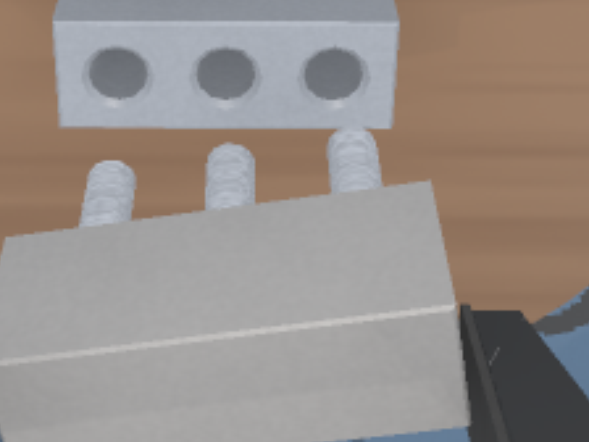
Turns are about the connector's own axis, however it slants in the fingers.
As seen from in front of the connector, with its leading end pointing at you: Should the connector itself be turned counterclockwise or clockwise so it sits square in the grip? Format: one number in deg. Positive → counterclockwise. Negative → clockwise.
11
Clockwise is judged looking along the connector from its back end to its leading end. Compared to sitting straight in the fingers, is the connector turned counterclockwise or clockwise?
counterclockwise
